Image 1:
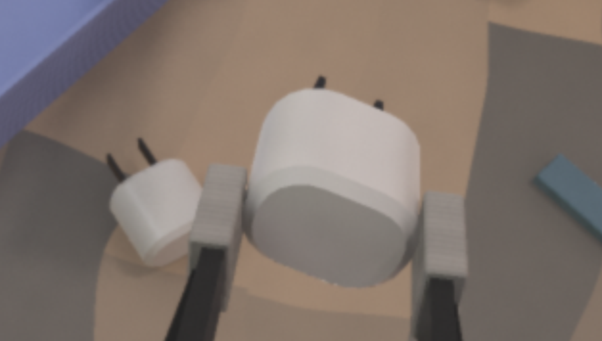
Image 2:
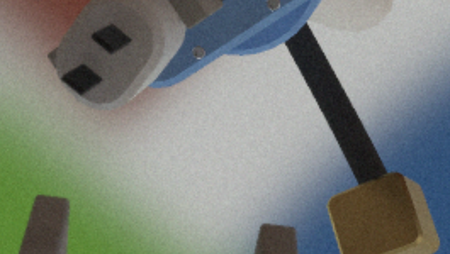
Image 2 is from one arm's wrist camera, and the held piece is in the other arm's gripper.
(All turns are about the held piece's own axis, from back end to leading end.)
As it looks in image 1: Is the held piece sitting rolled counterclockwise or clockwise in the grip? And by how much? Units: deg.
clockwise, 18°

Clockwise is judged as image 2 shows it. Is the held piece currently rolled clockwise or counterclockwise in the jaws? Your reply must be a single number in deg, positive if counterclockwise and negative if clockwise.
18
